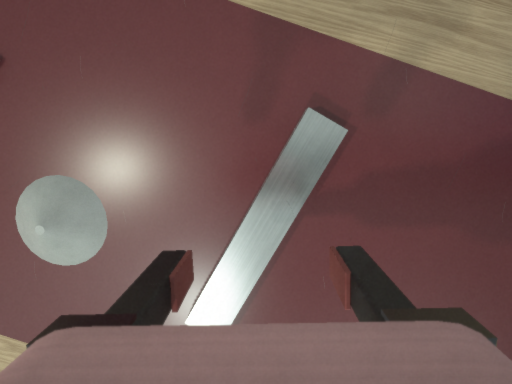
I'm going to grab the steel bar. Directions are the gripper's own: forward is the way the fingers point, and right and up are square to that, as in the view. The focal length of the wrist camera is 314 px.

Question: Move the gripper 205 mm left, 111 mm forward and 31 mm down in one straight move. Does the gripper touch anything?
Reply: Yes.

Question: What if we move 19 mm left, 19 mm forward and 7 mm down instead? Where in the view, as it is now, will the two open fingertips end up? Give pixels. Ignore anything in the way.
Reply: (168, 264) and (288, 261)

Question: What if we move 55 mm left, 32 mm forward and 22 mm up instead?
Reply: (111, 211) and (224, 208)

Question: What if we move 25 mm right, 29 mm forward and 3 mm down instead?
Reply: (247, 250) and (363, 247)
